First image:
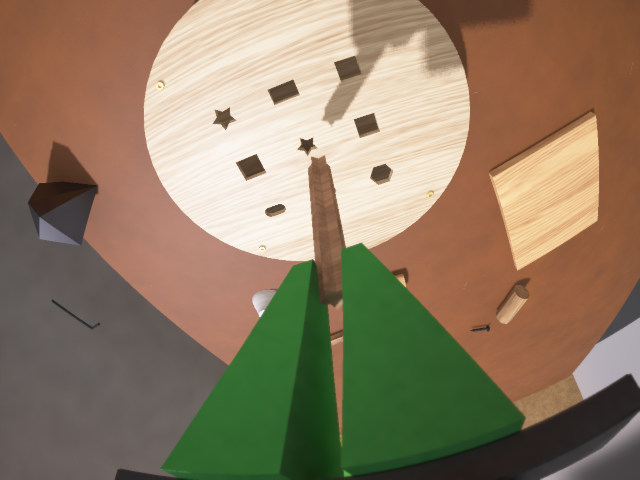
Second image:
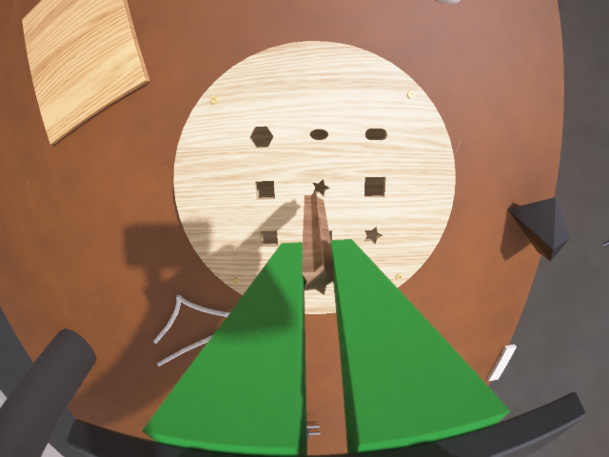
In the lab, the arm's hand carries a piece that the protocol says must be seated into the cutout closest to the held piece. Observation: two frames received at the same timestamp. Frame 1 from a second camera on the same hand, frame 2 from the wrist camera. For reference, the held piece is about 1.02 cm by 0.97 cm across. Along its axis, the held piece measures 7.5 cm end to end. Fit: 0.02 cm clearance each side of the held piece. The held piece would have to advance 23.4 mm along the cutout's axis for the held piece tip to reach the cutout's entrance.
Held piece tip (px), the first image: (318, 164)
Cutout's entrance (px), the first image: (307, 146)
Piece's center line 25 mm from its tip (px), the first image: (322, 194)
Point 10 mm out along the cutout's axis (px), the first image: (308, 154)
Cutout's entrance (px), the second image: (320, 188)
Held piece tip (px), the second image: (313, 200)
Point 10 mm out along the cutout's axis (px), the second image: (321, 193)
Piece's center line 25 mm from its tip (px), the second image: (314, 217)
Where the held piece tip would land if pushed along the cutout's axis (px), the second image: (312, 188)
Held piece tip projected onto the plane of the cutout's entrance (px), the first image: (315, 143)
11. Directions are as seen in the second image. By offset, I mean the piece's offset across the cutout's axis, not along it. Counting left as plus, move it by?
-5 mm
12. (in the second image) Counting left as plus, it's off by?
5 mm
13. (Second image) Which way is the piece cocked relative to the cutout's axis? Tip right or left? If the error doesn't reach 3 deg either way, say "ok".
ok
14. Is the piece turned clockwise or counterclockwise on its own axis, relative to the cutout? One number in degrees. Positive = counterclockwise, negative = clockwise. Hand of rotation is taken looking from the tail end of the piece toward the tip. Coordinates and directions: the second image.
2
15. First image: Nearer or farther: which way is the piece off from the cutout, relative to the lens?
Nearer
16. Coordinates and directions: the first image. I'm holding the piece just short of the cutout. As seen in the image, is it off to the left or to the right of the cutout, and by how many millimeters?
To the right, 4 mm
